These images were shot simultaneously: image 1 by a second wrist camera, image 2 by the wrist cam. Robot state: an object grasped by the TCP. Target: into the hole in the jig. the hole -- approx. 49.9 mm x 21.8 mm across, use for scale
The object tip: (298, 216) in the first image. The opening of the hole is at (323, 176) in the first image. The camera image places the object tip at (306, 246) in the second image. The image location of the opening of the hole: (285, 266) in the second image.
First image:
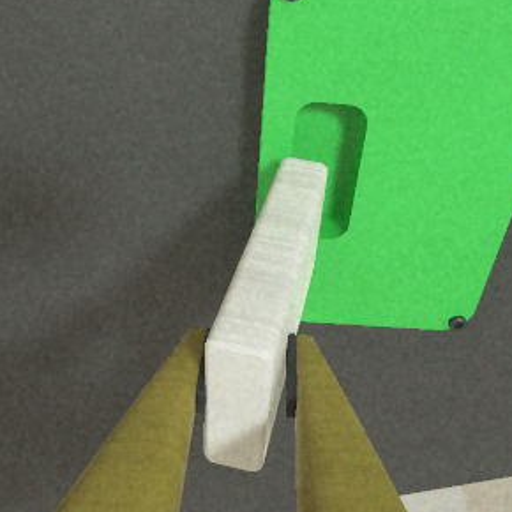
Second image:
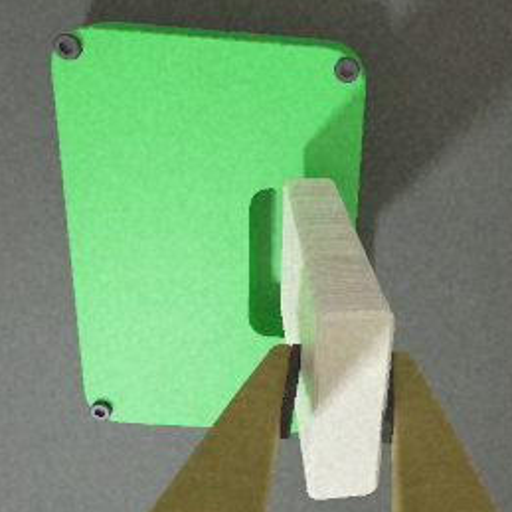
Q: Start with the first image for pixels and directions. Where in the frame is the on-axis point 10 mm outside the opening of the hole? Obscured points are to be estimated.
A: (324, 193)
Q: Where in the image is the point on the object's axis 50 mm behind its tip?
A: (261, 330)
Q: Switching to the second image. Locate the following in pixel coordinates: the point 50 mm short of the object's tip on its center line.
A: (331, 340)
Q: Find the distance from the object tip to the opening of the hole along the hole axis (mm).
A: 7.7 mm
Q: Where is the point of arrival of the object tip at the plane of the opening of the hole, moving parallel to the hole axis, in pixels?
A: (309, 236)
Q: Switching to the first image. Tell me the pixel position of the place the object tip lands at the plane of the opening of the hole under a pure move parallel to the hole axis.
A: (298, 202)
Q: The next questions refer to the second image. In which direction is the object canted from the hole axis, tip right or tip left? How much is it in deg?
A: Left, 11°
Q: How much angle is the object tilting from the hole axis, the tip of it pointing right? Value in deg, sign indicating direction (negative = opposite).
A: -11
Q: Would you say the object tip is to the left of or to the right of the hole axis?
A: Right
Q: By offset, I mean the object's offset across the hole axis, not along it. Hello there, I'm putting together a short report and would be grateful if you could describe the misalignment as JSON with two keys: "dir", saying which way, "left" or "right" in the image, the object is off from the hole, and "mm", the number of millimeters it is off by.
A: {"dir": "right", "mm": 4.7}
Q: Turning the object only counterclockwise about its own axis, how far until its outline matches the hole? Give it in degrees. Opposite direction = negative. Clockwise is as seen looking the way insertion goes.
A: 0
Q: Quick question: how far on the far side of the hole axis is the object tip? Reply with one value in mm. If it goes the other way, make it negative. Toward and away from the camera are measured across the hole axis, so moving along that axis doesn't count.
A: -11.8
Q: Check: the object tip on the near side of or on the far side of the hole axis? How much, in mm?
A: Near side, 11.8 mm
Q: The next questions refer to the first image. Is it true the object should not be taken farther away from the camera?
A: Yes
